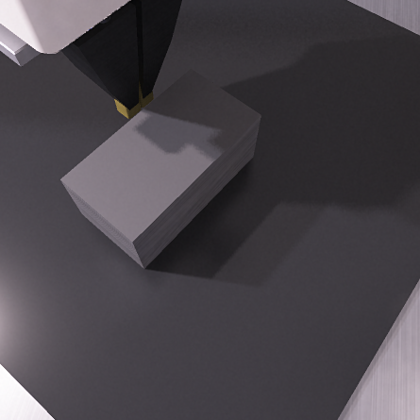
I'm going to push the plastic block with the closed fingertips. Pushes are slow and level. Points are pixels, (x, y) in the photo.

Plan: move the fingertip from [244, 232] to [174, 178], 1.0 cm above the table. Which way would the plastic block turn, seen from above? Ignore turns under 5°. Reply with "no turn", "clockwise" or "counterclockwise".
no turn
